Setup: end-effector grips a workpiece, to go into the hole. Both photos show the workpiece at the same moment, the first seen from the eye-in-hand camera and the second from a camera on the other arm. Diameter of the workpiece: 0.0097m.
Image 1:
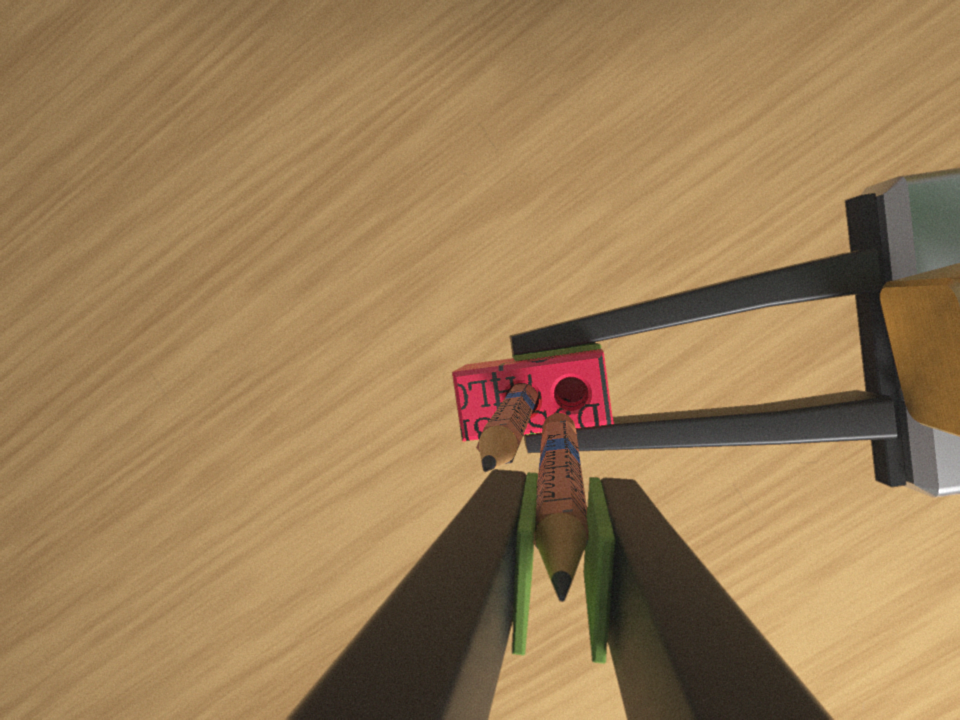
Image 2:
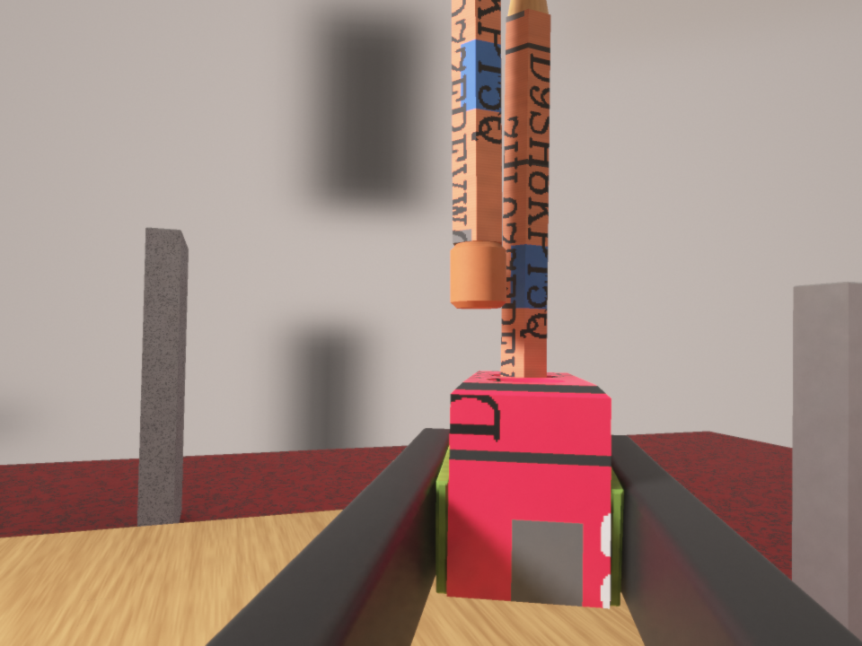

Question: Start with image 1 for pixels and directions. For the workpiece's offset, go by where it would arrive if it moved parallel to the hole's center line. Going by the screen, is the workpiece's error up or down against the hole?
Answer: The error is down on the screen.

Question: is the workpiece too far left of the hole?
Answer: yes

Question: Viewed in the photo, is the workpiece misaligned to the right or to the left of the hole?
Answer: Left
